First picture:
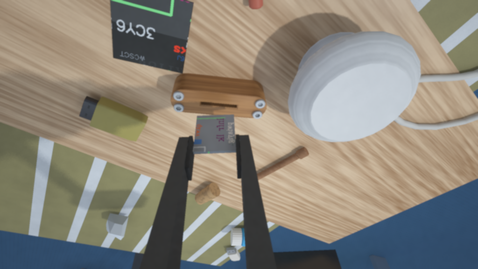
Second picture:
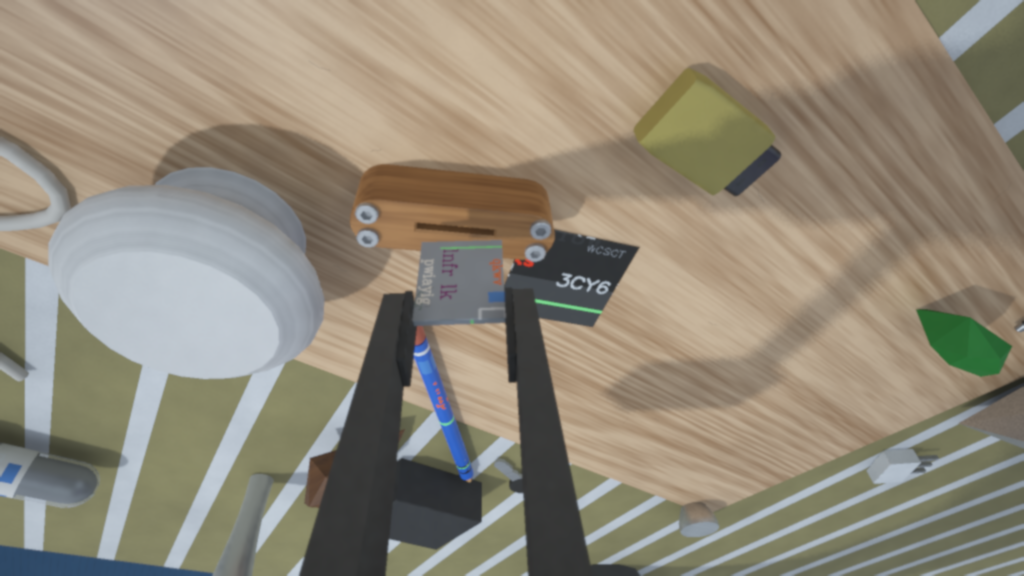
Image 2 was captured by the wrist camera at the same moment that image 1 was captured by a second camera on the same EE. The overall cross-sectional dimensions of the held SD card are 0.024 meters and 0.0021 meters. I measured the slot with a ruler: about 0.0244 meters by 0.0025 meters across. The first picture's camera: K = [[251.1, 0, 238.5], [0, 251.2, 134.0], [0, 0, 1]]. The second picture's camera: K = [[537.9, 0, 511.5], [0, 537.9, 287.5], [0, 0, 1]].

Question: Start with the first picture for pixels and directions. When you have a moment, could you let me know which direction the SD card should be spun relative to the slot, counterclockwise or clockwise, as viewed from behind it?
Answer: Clockwise

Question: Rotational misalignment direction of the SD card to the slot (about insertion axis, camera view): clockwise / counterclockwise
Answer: counterclockwise

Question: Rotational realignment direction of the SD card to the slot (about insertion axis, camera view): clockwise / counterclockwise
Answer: clockwise

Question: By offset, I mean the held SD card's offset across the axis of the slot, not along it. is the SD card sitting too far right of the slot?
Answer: no

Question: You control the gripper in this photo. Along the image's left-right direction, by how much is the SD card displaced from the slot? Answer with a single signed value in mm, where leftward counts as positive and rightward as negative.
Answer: +2 mm

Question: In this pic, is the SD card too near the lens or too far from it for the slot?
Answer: Too far
